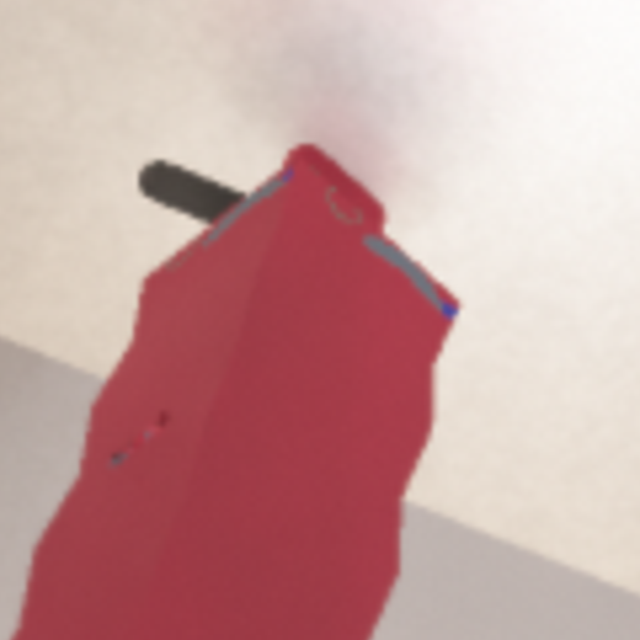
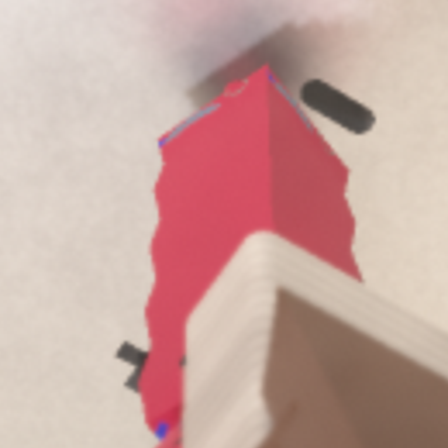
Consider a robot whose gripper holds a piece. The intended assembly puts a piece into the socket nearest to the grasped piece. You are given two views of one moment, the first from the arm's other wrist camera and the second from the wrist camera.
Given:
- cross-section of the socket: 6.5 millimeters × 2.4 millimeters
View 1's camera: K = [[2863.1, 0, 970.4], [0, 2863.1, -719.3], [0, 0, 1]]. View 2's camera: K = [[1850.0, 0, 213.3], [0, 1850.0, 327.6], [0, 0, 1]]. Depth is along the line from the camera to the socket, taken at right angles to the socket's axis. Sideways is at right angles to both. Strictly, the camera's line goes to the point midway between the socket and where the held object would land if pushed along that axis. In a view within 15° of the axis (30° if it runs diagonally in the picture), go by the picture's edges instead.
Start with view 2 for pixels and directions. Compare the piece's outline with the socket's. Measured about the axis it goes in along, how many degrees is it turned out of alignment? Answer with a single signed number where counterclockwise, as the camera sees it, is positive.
-21 degrees
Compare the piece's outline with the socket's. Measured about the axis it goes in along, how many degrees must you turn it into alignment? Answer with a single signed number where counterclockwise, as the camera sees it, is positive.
+21 degrees
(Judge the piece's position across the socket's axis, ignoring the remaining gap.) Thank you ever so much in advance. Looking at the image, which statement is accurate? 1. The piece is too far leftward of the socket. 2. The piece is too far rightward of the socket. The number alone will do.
1
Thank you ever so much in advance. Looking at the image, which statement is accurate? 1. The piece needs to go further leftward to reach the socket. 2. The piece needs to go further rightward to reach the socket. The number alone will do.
2
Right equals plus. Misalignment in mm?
-6.5 mm
